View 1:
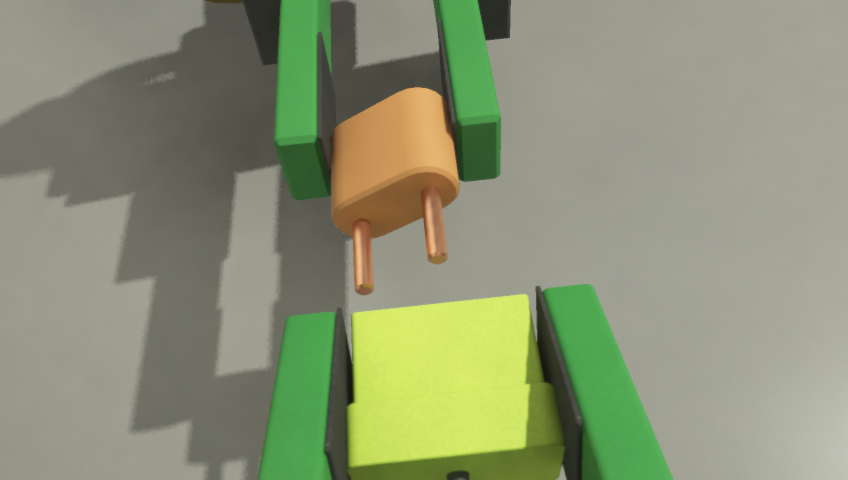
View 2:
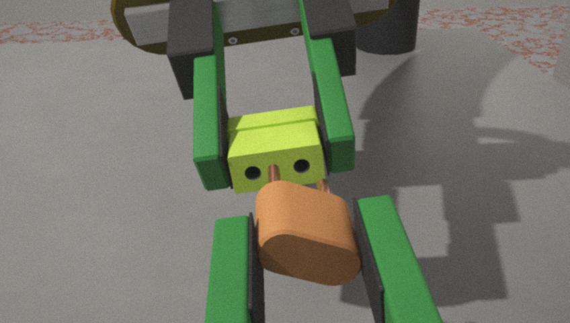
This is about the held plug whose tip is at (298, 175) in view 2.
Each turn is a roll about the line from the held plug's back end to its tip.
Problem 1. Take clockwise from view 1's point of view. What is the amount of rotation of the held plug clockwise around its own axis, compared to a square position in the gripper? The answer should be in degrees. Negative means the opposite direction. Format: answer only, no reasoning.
-28.1
